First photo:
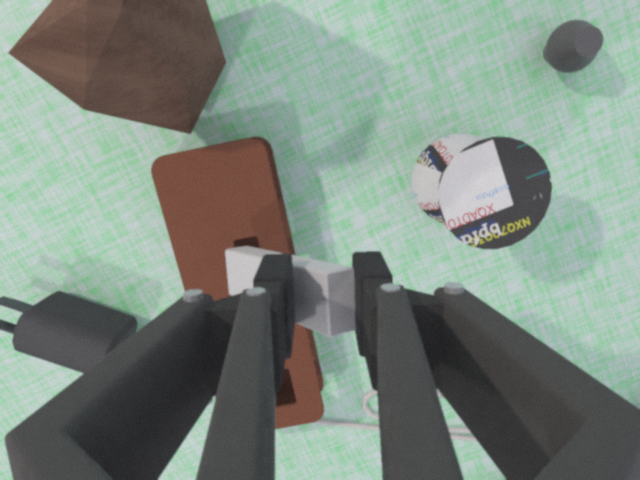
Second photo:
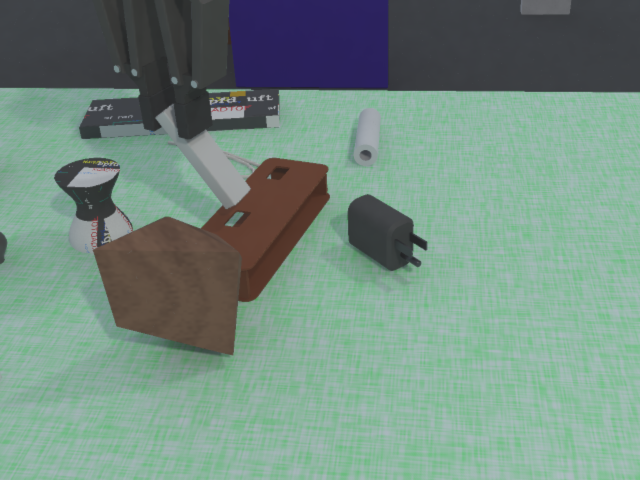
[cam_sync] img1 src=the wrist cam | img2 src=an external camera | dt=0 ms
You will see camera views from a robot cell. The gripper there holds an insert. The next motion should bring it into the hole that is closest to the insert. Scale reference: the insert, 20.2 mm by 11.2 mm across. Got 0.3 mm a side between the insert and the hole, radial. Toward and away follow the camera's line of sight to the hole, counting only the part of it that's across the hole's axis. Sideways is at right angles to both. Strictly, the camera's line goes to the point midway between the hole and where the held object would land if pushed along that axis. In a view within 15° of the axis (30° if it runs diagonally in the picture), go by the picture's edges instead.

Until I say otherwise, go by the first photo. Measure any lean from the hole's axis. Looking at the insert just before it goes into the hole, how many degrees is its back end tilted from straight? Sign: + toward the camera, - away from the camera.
+25°
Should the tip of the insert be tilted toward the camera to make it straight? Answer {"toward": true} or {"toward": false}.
{"toward": true}
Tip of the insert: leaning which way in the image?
Left
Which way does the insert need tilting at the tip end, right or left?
Right
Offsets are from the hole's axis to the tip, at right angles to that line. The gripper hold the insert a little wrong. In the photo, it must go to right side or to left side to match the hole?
Right side
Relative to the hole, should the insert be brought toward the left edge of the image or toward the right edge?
It should be brought toward the right edge.
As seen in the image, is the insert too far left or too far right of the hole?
Too far left
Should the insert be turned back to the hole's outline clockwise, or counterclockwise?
counterclockwise
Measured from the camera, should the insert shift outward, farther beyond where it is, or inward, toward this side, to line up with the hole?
Inward
